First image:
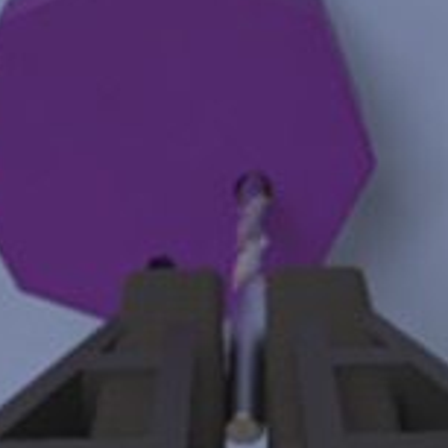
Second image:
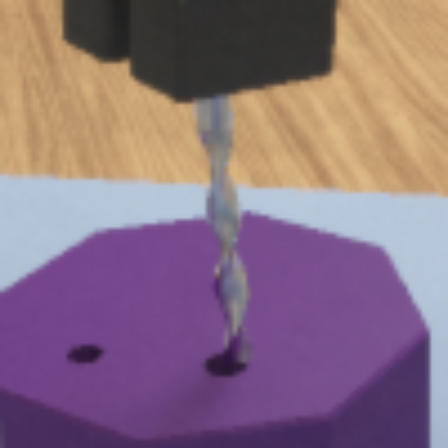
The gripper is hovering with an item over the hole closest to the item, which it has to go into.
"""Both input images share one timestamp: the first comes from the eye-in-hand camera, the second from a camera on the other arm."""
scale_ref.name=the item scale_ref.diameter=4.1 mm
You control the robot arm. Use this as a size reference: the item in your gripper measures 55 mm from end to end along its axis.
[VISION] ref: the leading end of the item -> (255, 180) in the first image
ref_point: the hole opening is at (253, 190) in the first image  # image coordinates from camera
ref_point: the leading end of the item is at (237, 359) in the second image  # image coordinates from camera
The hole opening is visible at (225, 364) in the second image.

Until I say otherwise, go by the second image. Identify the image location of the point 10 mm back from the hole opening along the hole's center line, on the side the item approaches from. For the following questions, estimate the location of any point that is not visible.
(220, 292)
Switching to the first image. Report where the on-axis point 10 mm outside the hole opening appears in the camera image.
(254, 225)
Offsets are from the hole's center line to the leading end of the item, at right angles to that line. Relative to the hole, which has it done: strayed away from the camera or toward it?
toward
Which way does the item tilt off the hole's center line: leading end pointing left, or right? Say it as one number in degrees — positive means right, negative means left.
2
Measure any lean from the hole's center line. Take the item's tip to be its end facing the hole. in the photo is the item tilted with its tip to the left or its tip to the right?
right
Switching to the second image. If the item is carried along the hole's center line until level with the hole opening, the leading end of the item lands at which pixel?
(237, 361)
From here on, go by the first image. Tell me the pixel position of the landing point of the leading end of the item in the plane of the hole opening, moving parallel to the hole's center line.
(255, 179)
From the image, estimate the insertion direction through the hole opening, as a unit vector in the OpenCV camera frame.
[-0.04, -0.61, 0.79]
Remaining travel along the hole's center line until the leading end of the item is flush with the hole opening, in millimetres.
0.2 mm
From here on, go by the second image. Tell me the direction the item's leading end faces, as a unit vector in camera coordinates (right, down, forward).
[0.09, 0.90, 0.43]
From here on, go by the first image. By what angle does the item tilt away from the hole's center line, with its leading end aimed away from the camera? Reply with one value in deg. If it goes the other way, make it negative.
0
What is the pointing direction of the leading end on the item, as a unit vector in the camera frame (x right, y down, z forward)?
[0.00, -0.62, 0.79]
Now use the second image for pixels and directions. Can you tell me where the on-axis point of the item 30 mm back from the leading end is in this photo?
(215, 129)
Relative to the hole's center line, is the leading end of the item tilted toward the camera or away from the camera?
toward
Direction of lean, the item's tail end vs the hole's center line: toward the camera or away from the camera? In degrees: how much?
away, 2°
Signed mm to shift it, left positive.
1.5 mm
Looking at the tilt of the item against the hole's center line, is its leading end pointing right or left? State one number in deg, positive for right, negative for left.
1
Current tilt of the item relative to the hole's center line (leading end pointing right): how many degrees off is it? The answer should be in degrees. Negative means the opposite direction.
1
